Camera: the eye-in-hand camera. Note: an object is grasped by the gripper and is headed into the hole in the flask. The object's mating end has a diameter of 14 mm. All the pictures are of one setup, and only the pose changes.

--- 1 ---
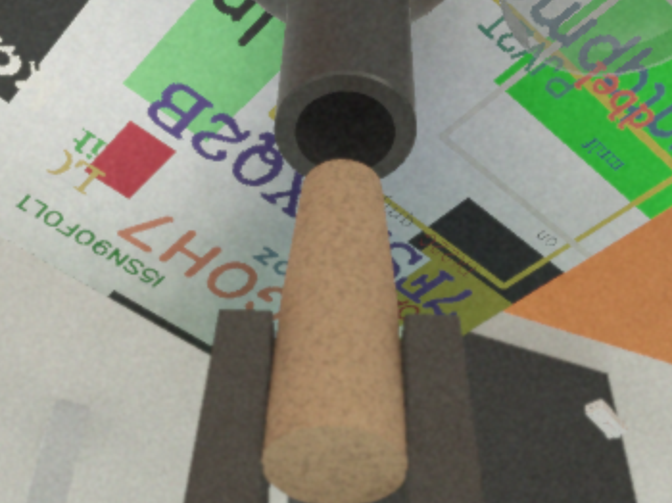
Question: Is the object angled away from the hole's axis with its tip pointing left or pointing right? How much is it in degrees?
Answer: 0°

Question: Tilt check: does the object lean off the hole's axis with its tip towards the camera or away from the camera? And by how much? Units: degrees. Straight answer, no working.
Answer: 0°

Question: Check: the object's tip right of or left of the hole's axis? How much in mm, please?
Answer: 0 mm
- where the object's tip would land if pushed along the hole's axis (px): (343, 133)

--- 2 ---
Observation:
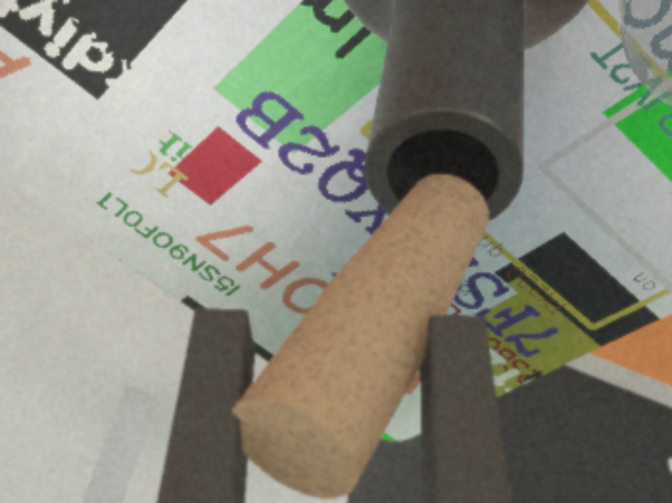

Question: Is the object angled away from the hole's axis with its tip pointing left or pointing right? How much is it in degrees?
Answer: 19° right

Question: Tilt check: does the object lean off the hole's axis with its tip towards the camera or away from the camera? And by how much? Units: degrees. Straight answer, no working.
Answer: 1° away

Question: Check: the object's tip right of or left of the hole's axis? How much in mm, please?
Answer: 1 mm right
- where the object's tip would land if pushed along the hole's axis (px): (450, 199)

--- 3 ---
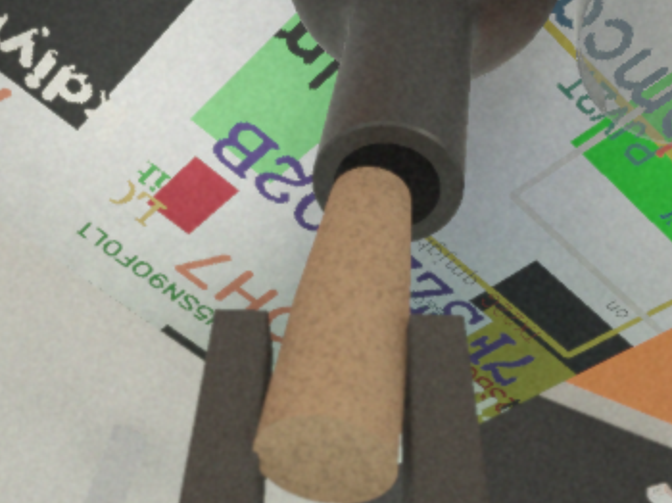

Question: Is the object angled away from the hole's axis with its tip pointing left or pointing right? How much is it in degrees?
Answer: 0°

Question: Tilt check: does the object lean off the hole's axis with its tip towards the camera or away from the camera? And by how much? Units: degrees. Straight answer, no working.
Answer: 0°

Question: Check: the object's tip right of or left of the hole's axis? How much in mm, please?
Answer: 2 mm left
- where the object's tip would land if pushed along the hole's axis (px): (371, 193)

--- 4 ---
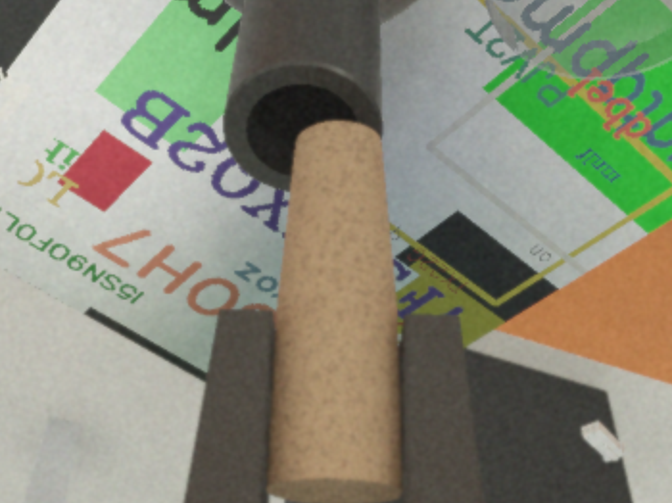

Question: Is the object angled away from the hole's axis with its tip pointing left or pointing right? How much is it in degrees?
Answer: 2° left

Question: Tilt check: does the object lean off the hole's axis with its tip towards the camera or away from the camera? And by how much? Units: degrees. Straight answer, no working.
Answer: 22° towards

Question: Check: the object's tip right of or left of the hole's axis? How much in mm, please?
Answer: 5 mm right
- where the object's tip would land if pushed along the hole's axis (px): (339, 134)

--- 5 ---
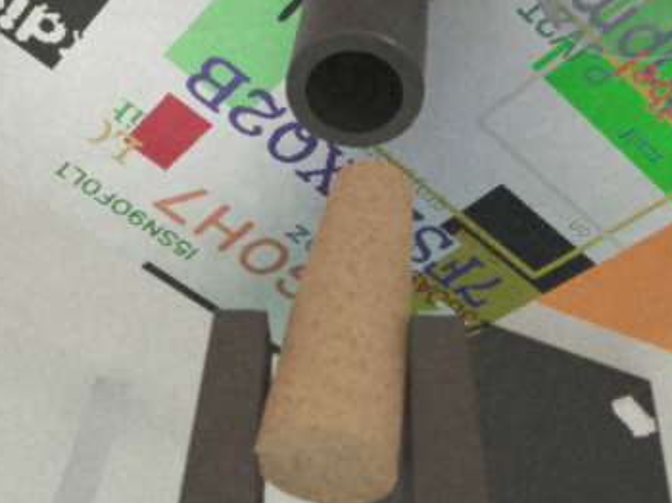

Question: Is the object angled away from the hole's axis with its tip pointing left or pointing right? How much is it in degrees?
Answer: 3° right

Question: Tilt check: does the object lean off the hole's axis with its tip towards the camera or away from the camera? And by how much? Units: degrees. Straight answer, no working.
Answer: 0°

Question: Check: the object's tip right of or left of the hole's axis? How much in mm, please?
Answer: 4 mm right
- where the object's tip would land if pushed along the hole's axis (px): (381, 105)

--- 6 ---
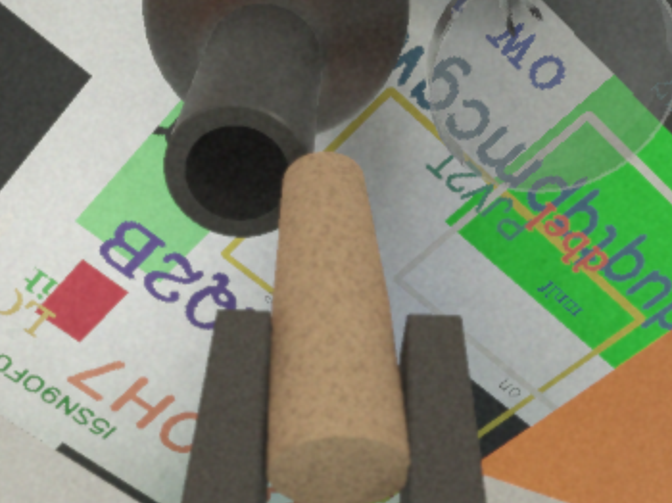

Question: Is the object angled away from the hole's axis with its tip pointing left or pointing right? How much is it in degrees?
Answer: 6° left

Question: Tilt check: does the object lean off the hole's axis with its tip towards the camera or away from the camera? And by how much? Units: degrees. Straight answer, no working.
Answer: 16° towards

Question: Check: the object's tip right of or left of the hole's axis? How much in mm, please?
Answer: 12 mm right
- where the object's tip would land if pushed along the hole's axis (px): (324, 171)

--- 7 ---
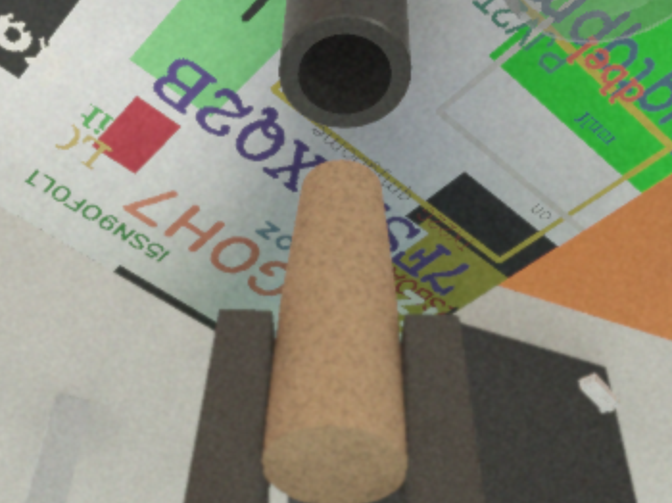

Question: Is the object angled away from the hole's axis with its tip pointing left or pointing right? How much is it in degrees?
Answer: 0°

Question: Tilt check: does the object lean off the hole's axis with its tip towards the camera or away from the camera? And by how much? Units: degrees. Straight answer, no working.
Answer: 0°

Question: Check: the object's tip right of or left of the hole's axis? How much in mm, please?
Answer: 0 mm
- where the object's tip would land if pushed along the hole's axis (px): (344, 75)

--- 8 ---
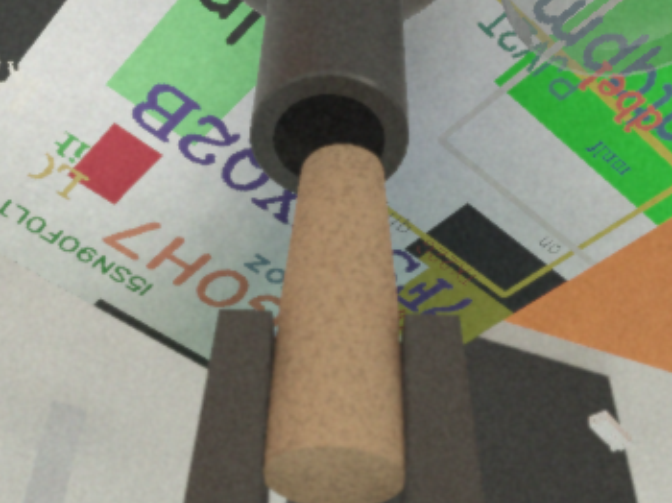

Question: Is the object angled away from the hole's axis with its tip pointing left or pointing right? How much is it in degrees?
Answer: 0°

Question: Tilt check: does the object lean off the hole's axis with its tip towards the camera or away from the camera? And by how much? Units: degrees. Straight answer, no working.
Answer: 7° towards

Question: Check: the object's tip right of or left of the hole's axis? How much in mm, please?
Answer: 2 mm right
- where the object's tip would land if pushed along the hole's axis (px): (342, 170)
